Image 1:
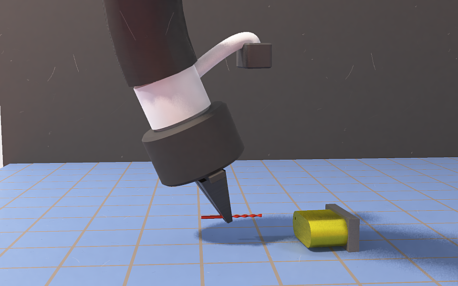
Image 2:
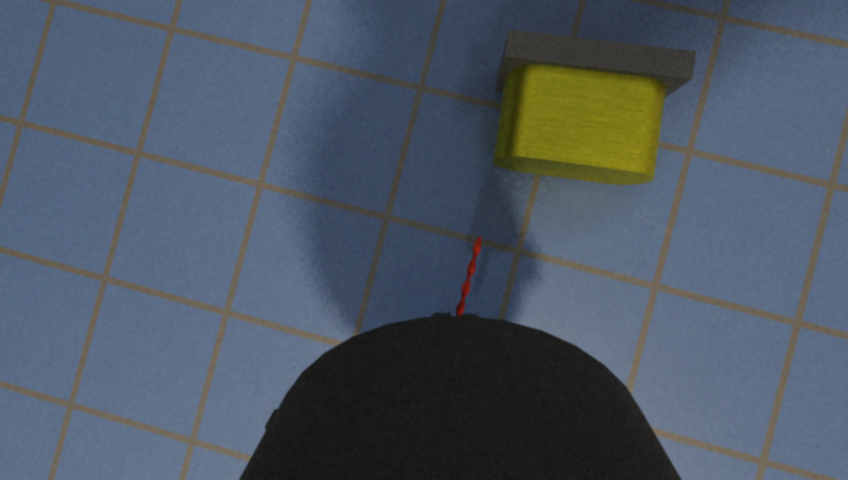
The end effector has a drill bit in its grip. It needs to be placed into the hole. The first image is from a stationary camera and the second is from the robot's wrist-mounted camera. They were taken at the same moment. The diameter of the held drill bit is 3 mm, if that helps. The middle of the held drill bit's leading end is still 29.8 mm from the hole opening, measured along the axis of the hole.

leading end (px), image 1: (261, 215)
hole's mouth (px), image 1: (295, 218)
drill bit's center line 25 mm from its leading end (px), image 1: (235, 216)
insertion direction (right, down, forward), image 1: [0.99, -0.02, 0.16]
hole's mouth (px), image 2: (518, 161)
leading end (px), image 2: (479, 236)
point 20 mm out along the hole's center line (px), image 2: (510, 214)
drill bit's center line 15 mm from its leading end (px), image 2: (469, 276)
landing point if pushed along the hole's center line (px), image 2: (491, 156)
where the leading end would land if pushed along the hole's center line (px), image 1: (292, 214)
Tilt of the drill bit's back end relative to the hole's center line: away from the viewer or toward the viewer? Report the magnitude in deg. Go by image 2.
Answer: 0°
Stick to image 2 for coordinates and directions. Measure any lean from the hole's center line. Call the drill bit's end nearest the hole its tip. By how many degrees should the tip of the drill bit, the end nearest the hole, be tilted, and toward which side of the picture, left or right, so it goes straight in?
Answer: 7° to the left
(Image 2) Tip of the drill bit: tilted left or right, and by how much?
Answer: Right by 7°
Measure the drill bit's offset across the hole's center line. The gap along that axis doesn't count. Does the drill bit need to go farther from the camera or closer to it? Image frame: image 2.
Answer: Farther from the camera, by 3.0 mm.
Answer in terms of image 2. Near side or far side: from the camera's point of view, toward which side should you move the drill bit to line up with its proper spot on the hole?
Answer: Far side
